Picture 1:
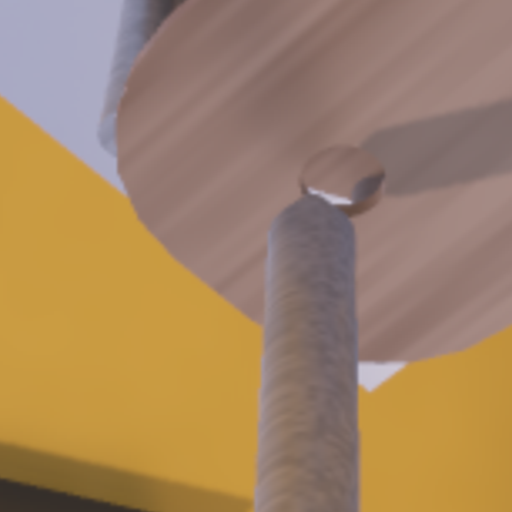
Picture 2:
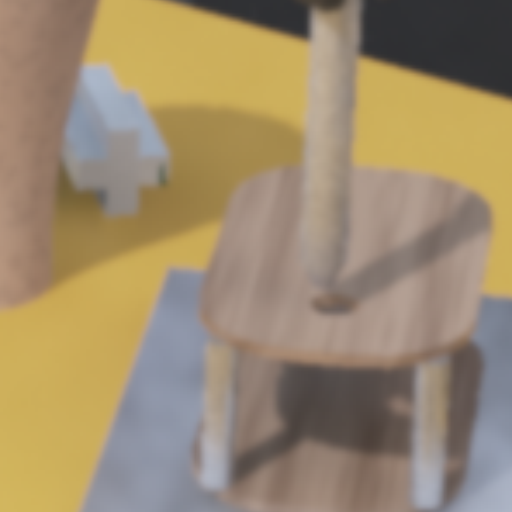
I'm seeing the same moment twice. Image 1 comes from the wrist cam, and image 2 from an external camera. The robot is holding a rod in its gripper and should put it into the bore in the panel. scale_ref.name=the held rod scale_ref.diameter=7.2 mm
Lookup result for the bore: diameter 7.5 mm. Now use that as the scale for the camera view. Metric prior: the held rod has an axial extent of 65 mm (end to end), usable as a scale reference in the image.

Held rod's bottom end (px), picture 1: [312, 207]
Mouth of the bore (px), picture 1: [343, 181]
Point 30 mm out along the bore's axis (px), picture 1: [344, 412]
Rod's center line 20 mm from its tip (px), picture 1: [309, 358]
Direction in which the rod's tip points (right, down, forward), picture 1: [0.03, -0.53, 0.85]
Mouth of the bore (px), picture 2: [334, 304]
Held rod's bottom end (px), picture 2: [322, 285]
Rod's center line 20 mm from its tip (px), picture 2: [328, 163]
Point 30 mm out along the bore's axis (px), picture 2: [344, 123]
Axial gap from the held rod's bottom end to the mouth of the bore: 4 mm
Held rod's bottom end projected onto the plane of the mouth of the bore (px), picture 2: [321, 308]
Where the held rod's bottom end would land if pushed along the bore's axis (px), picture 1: [313, 181]
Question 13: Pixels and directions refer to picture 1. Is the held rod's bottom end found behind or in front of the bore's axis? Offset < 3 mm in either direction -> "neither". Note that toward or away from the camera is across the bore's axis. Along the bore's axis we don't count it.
neither
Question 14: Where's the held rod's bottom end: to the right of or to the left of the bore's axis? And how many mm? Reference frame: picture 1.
3 mm left
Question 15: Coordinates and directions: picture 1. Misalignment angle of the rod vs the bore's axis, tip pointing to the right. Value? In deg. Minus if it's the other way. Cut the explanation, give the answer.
0
